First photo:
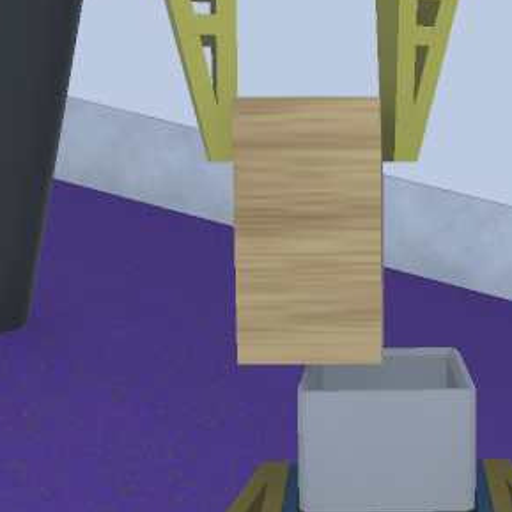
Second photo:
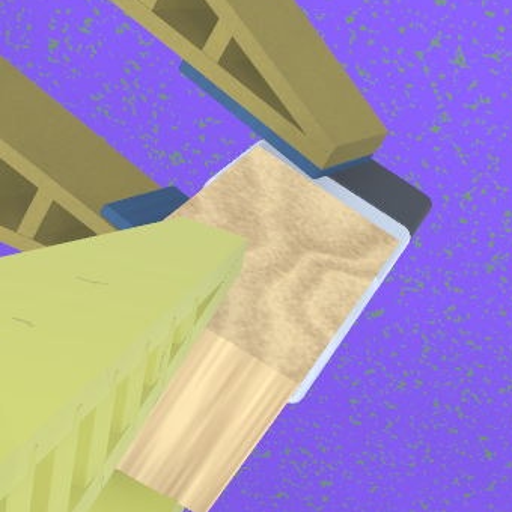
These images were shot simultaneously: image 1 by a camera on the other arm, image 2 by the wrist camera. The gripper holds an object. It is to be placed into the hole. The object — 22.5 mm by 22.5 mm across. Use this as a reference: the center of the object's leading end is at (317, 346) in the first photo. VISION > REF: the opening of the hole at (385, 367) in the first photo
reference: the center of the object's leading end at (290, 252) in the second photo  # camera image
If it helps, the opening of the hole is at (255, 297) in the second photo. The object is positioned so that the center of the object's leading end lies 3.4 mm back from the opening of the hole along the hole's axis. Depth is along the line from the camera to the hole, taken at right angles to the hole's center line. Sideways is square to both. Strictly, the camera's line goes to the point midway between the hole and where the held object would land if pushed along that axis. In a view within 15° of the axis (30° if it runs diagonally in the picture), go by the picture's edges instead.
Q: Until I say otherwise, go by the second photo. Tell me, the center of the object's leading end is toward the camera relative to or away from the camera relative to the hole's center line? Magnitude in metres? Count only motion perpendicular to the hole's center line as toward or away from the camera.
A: Toward, 0.0118 m
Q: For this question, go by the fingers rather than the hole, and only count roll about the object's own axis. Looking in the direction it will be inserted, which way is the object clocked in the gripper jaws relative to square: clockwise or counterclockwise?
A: Clockwise
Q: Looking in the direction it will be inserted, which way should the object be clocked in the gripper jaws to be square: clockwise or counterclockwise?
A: Counterclockwise
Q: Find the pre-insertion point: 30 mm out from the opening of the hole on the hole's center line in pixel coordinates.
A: (162, 399)
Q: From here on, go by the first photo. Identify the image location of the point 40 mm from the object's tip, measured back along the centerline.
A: (313, 110)
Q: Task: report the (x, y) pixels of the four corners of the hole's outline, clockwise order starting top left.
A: (323, 351), (446, 349), (460, 386), (312, 387)
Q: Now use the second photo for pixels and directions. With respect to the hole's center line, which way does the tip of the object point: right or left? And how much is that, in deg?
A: 0.0°
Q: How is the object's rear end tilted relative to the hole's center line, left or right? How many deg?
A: 0.0°
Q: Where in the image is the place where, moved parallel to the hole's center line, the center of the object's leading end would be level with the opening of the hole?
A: (299, 243)
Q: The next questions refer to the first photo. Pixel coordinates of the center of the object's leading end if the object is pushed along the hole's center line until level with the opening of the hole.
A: (317, 365)
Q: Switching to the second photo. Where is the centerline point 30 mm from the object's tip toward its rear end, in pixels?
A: (201, 351)
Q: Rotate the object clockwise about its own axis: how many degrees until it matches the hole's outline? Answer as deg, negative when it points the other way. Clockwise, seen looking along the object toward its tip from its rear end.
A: -1.5
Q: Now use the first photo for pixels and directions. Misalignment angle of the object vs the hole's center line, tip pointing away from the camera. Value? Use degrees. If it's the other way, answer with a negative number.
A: 0.0
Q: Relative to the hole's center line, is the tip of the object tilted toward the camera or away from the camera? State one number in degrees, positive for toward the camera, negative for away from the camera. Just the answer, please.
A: 0.0
